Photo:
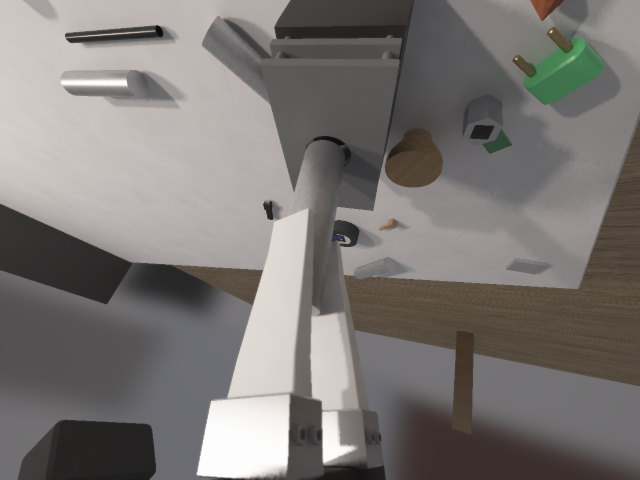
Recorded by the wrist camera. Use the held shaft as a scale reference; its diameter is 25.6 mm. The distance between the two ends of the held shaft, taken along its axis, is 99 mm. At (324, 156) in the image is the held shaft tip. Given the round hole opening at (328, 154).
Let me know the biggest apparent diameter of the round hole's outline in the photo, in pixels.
46 px

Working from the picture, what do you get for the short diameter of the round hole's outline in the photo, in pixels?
33 px

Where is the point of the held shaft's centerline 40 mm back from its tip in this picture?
(314, 205)

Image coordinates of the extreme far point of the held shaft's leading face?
(321, 170)

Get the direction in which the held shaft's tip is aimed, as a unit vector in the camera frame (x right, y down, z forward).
[0.18, -0.84, 0.51]

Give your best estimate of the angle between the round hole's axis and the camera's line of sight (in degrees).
47°

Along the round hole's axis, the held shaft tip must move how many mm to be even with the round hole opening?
3 mm

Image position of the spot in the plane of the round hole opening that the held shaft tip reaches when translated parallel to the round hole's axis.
(325, 152)

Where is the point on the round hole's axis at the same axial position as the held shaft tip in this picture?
(327, 158)

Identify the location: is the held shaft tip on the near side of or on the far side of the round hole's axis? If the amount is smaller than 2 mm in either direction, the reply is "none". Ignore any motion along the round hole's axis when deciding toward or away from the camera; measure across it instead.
none

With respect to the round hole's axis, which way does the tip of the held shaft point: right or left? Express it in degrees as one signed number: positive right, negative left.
-1

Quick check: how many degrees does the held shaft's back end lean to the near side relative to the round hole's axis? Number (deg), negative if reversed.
5
